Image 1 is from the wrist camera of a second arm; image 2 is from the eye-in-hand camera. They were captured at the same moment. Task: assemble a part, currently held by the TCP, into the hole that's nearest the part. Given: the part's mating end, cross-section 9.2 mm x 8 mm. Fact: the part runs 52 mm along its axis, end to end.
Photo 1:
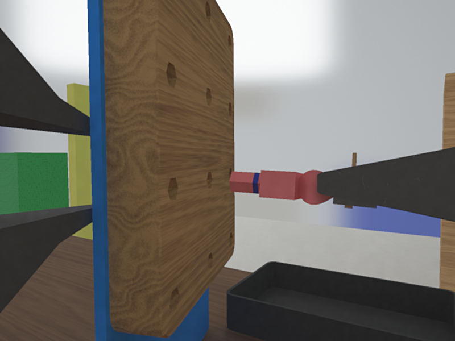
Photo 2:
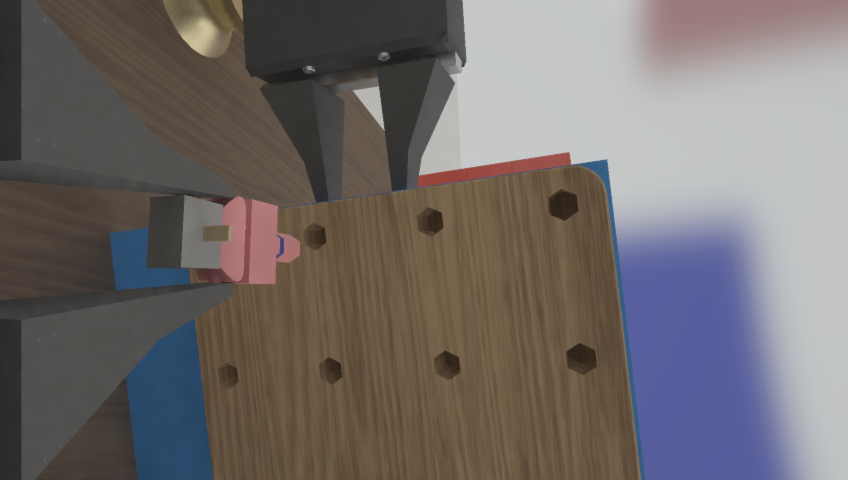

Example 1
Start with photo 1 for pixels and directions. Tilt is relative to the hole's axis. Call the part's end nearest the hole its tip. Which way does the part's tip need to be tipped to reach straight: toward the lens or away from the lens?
Toward the lens, by 7.2°.
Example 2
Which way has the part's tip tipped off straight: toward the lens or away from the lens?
Away from the lens, by 7.2°.
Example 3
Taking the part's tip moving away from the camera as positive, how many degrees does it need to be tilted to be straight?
-7.2°
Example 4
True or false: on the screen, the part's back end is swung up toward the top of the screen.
False
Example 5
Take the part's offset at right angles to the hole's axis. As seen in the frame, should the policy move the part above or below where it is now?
Below
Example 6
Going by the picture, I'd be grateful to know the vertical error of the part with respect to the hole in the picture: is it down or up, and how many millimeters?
Up, 4 mm
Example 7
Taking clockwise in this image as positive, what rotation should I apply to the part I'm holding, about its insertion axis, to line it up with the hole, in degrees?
-5.0°
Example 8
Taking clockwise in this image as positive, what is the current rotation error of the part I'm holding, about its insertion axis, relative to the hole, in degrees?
+5.0°
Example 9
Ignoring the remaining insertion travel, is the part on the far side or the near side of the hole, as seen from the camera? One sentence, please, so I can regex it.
It is on the far side.
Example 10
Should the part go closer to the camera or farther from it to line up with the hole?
Closer
